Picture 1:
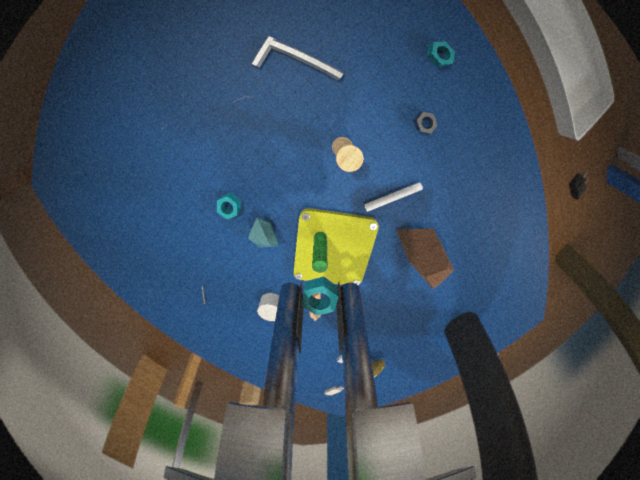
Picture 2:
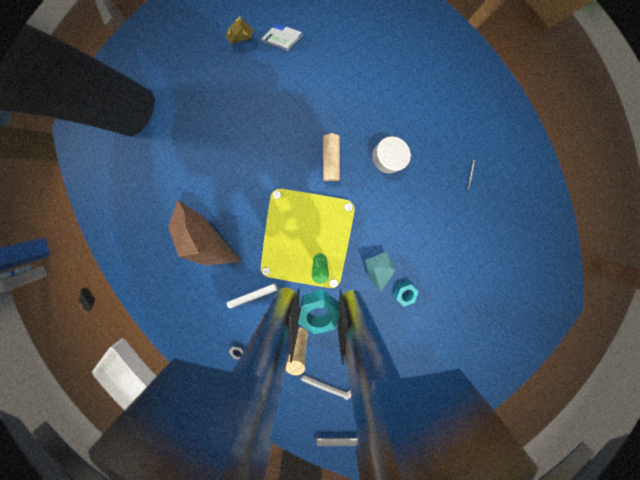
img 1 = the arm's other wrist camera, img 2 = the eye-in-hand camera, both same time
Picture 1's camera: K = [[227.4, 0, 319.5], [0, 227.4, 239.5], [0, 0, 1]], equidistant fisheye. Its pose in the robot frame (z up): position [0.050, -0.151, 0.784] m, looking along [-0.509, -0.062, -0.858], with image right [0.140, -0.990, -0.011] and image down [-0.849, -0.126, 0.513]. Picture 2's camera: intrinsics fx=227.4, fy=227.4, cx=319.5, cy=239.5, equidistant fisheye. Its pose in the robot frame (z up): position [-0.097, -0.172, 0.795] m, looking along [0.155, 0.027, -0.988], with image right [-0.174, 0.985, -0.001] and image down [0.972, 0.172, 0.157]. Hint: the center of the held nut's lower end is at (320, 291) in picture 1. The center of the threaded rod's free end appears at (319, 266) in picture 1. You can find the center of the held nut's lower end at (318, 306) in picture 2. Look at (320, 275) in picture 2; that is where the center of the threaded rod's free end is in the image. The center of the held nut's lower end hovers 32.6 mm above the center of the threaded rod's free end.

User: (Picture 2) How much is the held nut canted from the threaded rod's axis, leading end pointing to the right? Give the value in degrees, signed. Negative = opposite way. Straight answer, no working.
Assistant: -2
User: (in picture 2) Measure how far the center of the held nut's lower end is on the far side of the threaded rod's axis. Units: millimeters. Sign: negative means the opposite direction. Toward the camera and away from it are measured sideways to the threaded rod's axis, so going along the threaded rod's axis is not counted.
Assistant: +6.8
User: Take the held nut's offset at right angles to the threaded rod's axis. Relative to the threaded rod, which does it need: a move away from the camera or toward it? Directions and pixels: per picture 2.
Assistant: toward
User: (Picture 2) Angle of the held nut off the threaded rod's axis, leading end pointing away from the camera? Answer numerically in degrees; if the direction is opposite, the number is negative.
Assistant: -8
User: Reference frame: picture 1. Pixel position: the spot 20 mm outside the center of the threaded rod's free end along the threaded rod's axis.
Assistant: (319, 285)
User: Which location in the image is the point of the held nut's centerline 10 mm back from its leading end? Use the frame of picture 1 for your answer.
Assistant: (319, 301)
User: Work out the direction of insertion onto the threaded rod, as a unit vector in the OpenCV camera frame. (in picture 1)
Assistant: [0.01, -0.51, 0.86]
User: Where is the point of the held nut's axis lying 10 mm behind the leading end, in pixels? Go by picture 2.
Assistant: (319, 317)
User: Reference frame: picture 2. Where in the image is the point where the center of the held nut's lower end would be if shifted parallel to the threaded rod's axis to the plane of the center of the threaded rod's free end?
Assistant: (318, 285)
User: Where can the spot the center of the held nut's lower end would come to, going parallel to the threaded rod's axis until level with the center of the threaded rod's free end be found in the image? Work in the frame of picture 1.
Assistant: (320, 259)
